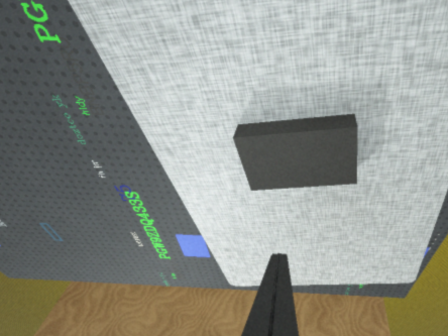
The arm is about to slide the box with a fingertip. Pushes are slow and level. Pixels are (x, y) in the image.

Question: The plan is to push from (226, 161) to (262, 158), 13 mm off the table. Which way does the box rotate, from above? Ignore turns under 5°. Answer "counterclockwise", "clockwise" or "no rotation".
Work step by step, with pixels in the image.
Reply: In the image, it goes mostly right.
The center of mass is at (299, 154).
The push's line passes through the center of mass.
Pushing right, through the center of mass, slides it with almost no turn.
Answer: no rotation
